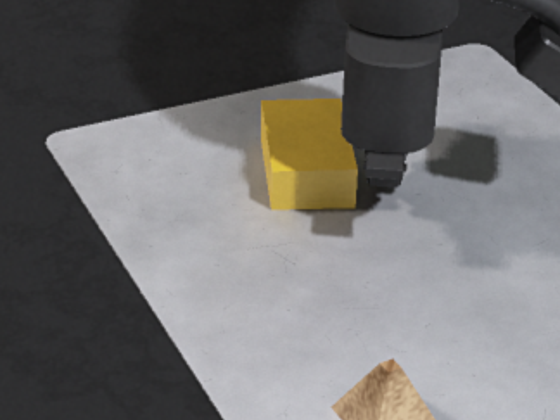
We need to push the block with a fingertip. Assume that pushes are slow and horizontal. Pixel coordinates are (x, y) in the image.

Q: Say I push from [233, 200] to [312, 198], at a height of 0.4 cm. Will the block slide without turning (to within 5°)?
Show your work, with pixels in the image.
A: In the image, it goes mostly right.
The center of mass is at [307, 152]. Projected to the push's height, it's at [306, 164].
The push's line passes below the center of mass.
Pushing right, below the center of mass, turns it counterclockwise.
Answer: No.
